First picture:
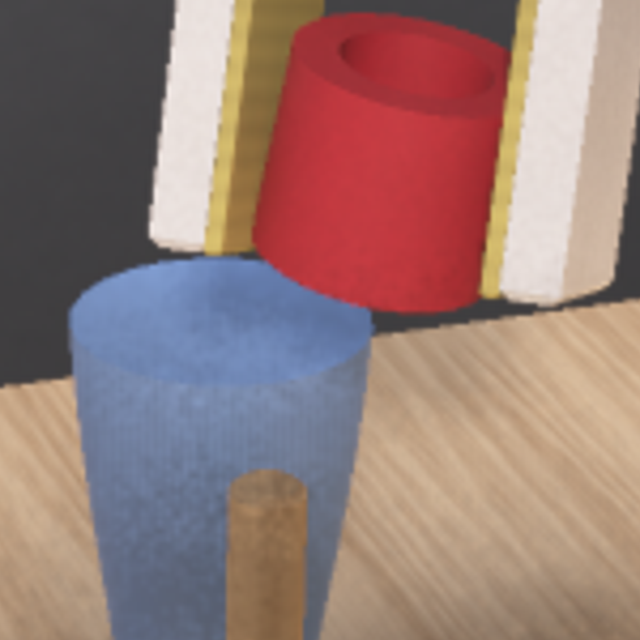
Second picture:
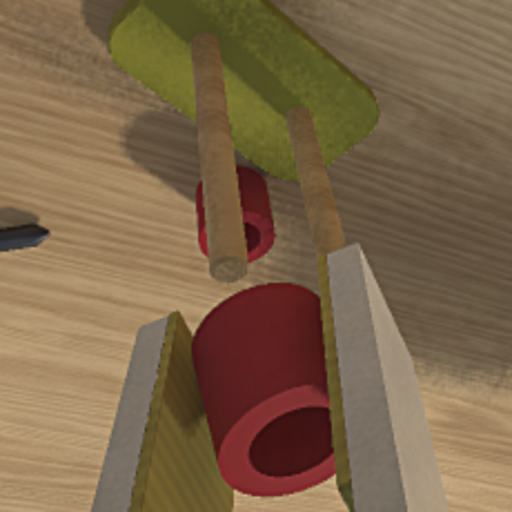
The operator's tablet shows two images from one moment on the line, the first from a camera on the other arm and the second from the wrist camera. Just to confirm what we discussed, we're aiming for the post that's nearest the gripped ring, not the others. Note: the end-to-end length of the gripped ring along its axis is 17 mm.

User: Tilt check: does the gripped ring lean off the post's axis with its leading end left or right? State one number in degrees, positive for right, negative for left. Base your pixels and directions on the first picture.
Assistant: -10
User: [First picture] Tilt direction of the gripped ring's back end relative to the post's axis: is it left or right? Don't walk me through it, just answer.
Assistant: Right
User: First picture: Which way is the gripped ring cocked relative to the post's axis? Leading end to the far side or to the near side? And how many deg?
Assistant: 1 degree to the far side
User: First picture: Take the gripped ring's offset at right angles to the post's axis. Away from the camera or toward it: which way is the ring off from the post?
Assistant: away
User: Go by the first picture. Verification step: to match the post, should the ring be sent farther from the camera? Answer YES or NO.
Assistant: NO
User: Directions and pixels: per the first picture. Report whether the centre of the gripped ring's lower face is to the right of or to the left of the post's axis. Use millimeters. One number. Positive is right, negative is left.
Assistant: 7.7
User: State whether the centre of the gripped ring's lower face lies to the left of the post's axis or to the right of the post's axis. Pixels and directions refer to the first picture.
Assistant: Right
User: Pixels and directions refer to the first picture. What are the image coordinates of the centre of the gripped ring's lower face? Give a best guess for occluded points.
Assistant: (370, 256)
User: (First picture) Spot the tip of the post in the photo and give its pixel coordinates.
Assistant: (268, 484)
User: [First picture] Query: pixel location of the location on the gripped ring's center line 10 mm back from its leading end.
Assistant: (397, 145)
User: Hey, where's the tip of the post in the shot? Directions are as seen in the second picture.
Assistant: (229, 272)
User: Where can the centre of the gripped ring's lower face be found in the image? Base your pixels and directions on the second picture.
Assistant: (260, 335)
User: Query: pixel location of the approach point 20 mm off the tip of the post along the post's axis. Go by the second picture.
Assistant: (241, 382)
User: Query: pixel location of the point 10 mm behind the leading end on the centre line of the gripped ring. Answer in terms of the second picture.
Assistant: (280, 394)
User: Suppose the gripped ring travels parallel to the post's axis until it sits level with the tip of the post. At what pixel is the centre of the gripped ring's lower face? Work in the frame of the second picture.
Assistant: (246, 234)
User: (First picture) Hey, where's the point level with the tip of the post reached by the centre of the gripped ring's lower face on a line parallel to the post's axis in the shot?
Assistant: (362, 461)
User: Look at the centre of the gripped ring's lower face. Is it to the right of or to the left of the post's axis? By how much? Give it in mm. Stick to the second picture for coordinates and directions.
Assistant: 3.5 mm right
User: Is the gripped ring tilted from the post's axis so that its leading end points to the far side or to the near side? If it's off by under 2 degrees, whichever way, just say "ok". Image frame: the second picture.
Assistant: Far side
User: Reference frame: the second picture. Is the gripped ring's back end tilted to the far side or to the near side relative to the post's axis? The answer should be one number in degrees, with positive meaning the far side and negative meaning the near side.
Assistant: -5
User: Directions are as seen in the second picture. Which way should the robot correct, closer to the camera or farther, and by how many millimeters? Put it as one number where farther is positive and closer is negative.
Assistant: +8.4 mm
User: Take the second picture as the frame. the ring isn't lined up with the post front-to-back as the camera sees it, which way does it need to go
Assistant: back, away from the camera
